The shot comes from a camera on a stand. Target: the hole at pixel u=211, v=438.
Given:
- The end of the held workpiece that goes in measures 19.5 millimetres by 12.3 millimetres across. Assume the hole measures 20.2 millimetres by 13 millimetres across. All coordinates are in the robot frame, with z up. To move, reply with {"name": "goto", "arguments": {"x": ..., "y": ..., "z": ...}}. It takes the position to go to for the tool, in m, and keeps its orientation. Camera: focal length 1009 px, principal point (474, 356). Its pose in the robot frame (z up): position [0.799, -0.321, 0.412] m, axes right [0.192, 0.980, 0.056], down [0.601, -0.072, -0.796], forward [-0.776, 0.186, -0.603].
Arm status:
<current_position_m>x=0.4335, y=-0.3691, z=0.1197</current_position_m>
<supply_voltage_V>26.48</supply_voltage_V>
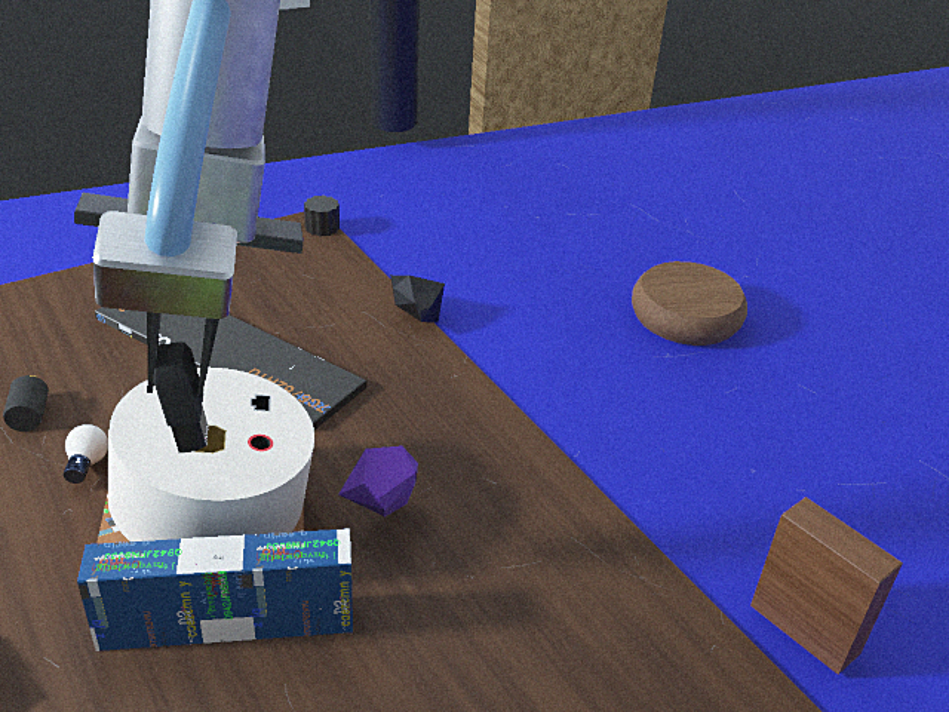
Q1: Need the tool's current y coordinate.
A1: -0.3691
